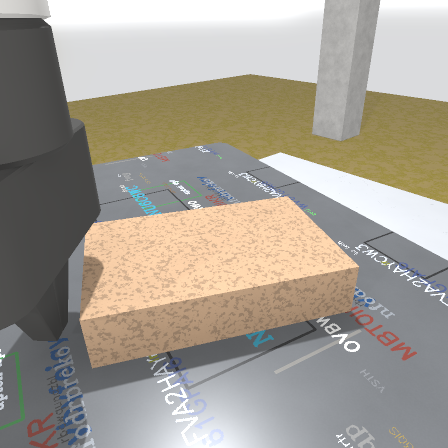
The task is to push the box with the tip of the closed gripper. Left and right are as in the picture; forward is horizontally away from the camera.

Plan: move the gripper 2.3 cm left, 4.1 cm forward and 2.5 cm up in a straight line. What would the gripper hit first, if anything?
Nothing
